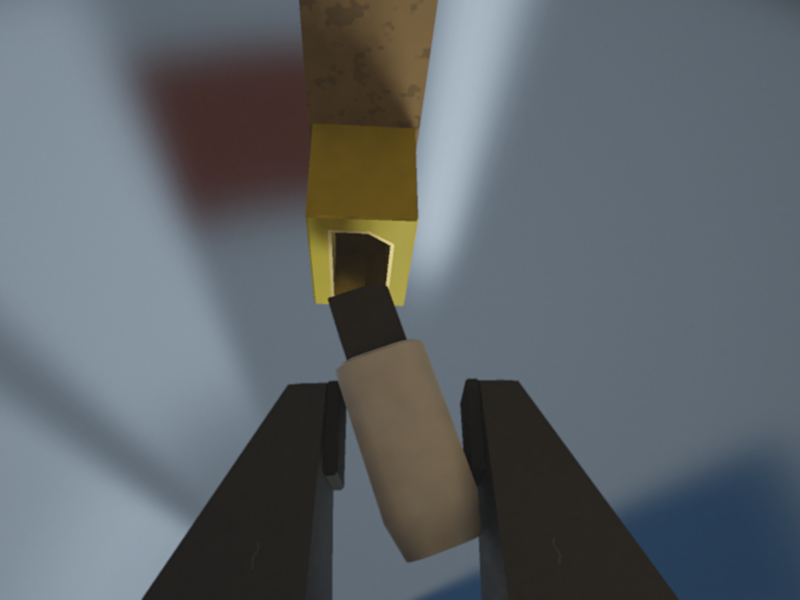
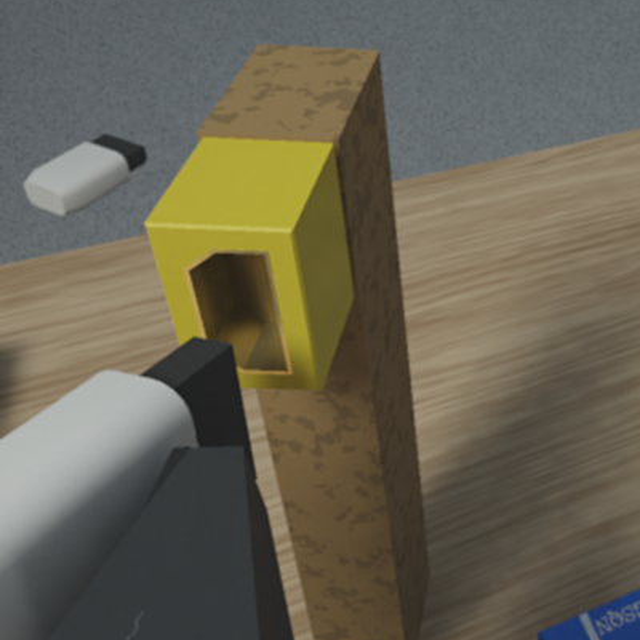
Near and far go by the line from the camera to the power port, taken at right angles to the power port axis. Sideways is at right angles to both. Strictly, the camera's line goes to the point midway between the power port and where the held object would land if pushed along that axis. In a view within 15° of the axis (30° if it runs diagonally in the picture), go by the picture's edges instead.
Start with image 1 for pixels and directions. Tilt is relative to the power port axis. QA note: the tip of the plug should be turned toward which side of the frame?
Right

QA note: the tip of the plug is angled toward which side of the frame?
Left

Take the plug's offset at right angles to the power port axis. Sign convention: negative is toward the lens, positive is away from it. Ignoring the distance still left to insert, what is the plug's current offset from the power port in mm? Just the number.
-5.5

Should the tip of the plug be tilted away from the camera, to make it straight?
Yes
